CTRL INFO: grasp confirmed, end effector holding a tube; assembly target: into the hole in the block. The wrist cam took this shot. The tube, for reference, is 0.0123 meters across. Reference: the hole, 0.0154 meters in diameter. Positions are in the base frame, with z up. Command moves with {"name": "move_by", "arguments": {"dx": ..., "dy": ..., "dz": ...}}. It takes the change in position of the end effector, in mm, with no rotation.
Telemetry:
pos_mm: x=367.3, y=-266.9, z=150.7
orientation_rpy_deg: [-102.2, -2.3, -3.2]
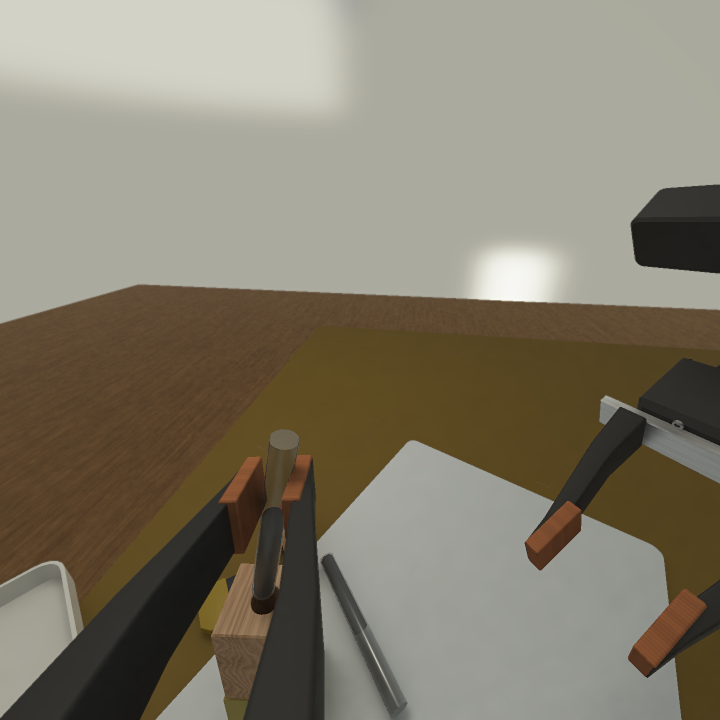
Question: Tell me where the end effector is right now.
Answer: x=367.3, y=-266.9, z=150.7

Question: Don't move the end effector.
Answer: {"name": "move_by", "arguments": {"dx": 0.0, "dy": 0.0, "dz": 0.0}}
